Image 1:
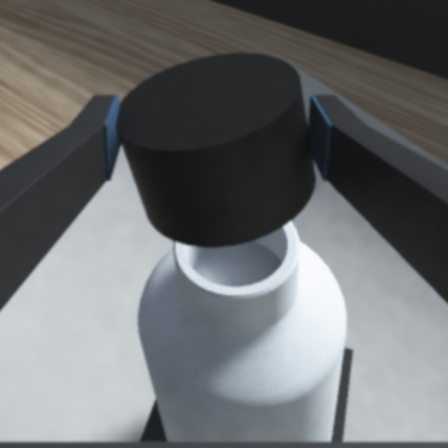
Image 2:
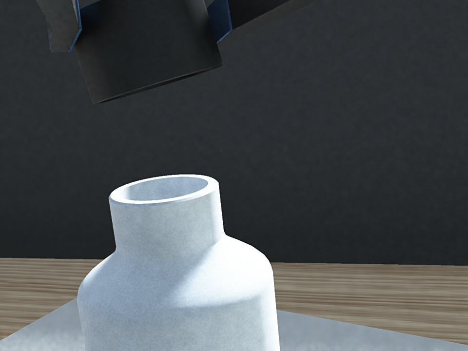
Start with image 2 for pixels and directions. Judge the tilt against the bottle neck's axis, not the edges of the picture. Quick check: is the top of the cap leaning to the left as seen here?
Yes.
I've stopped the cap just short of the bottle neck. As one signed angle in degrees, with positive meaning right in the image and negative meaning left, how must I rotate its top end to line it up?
10.4°
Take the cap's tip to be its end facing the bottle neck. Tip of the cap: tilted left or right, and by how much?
Right by 10.4°
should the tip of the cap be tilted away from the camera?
yes
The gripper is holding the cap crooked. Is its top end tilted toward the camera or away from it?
away
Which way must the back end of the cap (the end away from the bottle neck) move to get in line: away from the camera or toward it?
Toward it
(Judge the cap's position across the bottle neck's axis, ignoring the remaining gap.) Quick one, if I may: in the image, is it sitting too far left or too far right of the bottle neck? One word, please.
right
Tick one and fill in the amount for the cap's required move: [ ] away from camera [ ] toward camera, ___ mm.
Away from camera, 11.7 mm
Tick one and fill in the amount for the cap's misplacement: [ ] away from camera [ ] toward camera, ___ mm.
Toward camera, 11.7 mm
